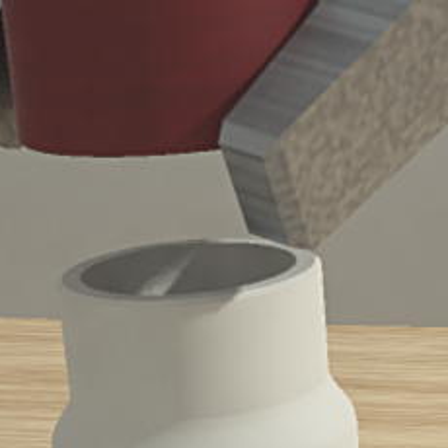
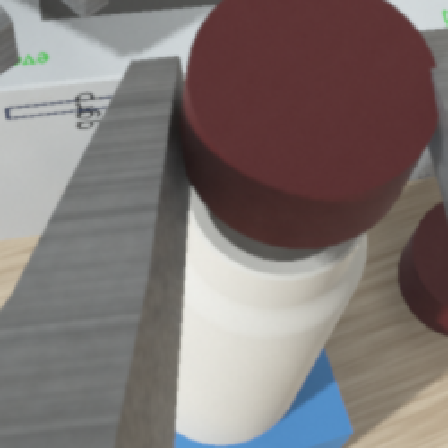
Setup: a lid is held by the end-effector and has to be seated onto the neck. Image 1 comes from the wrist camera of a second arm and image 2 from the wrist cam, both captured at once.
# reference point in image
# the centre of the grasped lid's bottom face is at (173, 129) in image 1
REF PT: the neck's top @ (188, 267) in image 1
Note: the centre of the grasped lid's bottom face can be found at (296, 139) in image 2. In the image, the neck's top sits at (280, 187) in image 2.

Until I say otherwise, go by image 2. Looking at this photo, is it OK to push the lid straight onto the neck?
Yes. It's lined up and straight, so slide it straight on.
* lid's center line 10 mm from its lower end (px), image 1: (163, 17)
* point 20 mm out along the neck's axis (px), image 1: (167, 52)
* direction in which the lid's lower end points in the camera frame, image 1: [0.06, 0.92, 0.38]
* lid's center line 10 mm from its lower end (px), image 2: (309, 99)
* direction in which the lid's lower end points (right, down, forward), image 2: [-0.20, 0.54, 0.82]
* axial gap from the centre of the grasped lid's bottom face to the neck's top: 13 mm
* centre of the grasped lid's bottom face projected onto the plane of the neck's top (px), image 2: (281, 186)
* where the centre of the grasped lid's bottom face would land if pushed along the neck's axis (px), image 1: (187, 267)
